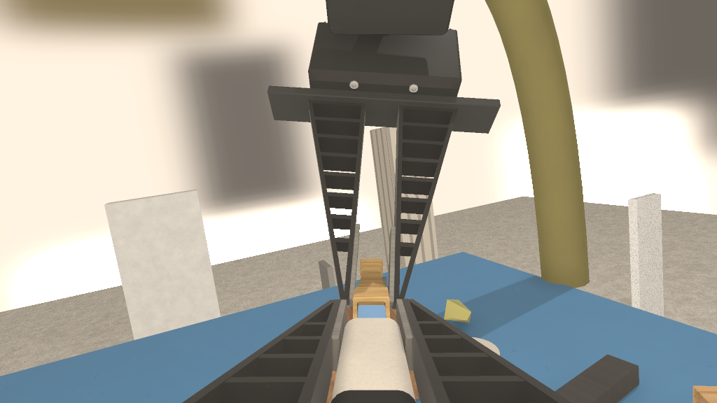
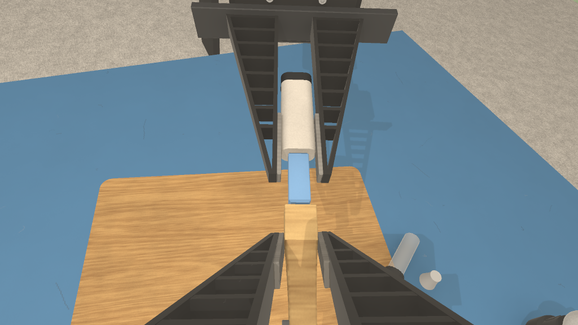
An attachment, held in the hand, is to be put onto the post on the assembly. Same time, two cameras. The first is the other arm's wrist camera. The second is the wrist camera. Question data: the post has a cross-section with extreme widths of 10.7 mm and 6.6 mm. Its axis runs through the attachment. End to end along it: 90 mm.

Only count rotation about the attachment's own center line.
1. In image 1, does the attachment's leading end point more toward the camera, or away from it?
Toward
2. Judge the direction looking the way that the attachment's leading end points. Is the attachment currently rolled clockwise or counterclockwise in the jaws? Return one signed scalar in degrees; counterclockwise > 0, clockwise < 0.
-5
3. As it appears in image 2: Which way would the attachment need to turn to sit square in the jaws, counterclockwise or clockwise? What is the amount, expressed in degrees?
5 deg counterclockwise
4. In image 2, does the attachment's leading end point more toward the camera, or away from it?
Away
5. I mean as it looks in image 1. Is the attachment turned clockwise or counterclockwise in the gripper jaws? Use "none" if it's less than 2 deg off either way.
Counterclockwise
